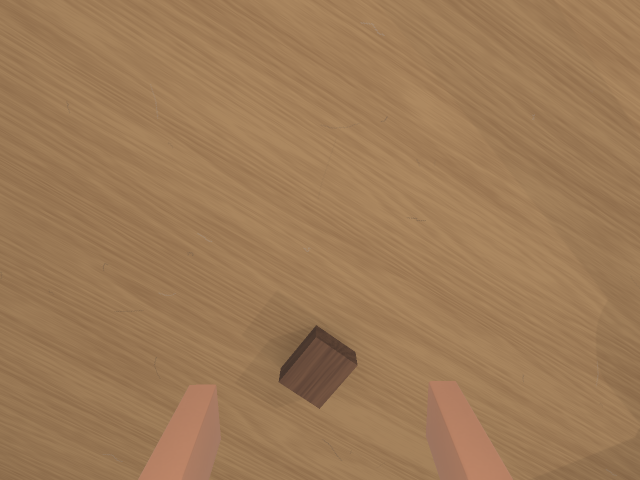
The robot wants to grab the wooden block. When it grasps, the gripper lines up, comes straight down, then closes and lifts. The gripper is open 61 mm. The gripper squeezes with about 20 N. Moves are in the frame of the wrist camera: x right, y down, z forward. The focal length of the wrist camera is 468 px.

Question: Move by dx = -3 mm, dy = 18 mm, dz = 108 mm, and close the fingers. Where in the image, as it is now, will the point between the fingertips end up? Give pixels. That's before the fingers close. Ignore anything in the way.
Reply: (315, 370)

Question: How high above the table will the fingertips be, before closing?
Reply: 5 mm

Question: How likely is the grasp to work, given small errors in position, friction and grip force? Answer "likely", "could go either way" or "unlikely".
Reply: likely

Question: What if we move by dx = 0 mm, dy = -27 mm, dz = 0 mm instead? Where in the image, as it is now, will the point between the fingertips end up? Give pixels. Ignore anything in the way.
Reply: (322, 318)
